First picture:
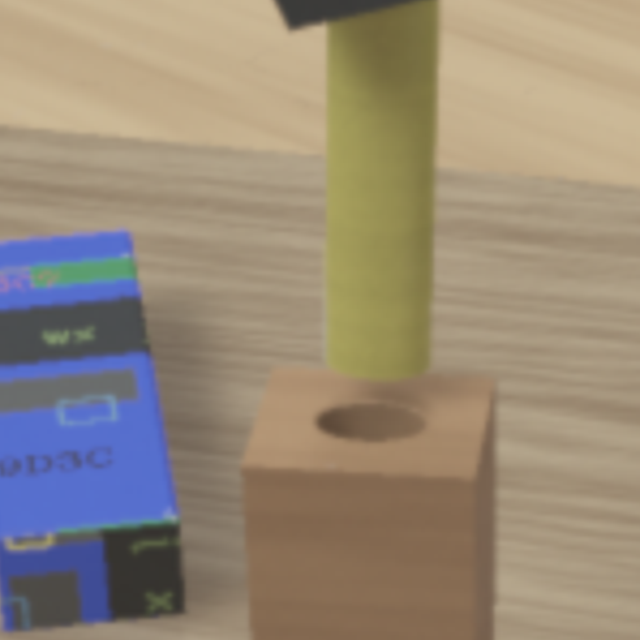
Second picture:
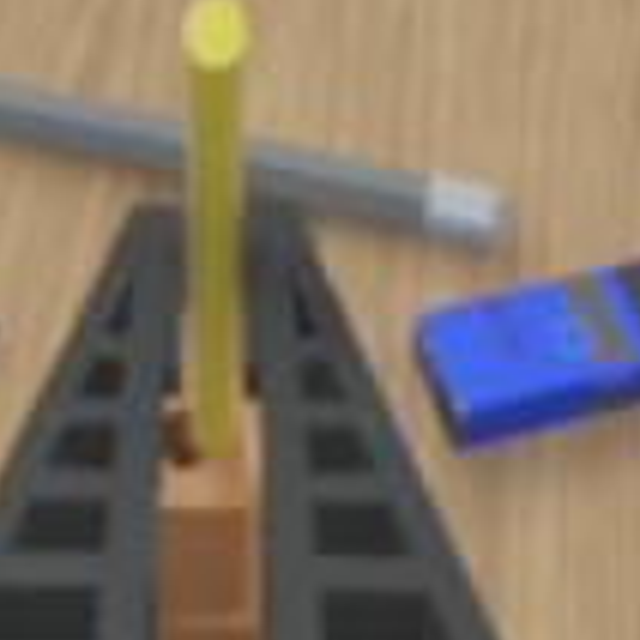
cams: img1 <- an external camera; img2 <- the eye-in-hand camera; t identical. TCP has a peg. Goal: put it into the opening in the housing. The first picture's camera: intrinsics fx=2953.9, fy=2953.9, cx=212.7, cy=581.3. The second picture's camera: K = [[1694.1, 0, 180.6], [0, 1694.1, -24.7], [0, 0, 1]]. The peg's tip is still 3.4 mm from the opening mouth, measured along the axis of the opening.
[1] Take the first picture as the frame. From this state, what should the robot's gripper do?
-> Move the peg 0.7 mm left and 3.0 mm towards the camera. Then push it straight in.
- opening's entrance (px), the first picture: (370,420)
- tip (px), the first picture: (377,361)
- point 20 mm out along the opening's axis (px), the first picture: (364,182)
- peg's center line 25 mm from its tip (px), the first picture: (382,56)
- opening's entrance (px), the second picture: (185,437)
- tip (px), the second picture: (211,425)
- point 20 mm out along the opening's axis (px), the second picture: (183,344)
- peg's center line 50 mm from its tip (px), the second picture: (213,168)
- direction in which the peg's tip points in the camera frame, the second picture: [0.01, 0.68, 0.74]
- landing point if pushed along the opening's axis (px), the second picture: (211,439)
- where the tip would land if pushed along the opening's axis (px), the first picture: (378,399)
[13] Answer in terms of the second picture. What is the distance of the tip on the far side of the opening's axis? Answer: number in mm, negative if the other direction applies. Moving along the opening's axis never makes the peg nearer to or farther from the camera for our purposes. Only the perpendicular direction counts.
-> -0.3
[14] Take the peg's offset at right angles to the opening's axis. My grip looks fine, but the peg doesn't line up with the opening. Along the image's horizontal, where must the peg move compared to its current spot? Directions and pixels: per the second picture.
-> To the left of it.
